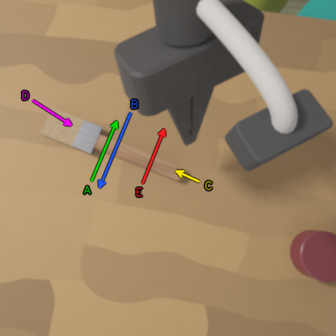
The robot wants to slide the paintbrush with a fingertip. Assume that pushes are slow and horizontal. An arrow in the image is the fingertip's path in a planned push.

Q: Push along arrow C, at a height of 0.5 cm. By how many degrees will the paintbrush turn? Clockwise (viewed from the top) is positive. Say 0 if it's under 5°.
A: 0
